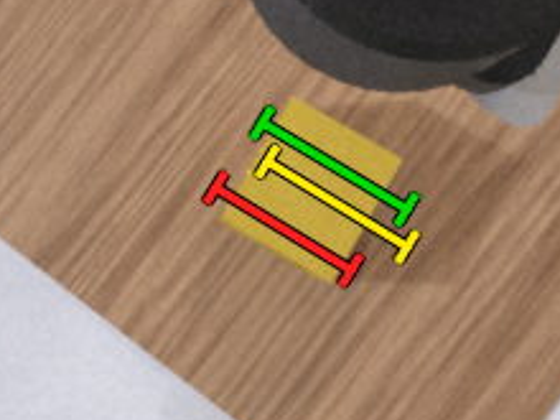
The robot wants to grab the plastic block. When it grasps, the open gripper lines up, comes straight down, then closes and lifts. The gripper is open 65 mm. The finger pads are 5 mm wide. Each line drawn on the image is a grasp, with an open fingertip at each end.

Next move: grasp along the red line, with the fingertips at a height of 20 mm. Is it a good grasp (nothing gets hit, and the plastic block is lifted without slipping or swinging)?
Yes.
